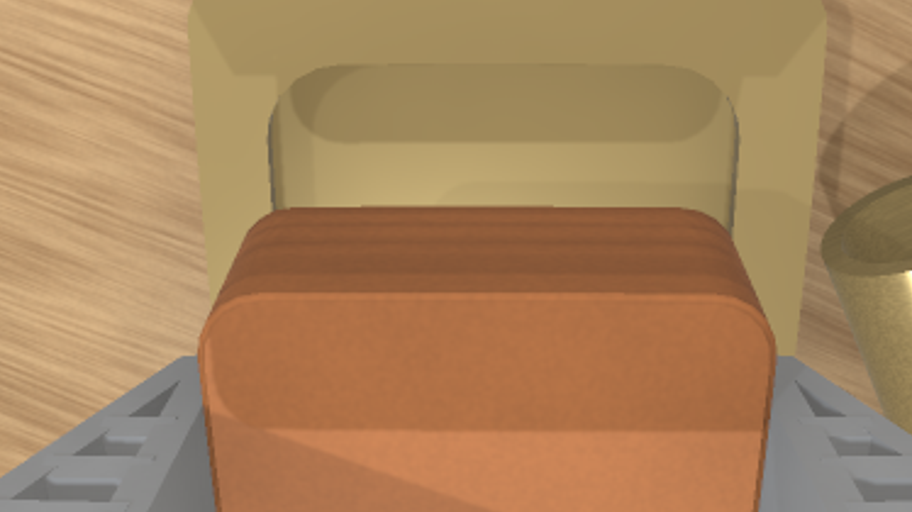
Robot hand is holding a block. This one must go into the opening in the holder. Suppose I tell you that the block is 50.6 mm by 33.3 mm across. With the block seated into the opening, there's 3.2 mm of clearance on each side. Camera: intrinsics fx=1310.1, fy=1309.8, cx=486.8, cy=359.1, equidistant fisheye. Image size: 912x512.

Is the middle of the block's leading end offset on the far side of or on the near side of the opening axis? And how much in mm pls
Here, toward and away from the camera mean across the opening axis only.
3.9 mm to the far side
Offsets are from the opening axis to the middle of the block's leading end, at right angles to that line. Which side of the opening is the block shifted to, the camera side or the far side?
The far side, 3.9 mm.
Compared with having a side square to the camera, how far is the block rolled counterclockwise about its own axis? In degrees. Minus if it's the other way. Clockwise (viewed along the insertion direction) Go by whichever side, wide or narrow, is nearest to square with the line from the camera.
1
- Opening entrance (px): (503, 220)
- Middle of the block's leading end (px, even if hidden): (488, 353)
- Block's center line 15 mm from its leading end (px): (487, 425)
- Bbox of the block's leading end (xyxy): [243, 212, 733, 482]
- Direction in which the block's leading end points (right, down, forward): [0.01, -0.46, 0.89]
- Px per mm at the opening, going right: 8.2
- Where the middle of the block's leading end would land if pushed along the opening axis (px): (487, 250)
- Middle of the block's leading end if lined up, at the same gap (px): (506, 319)
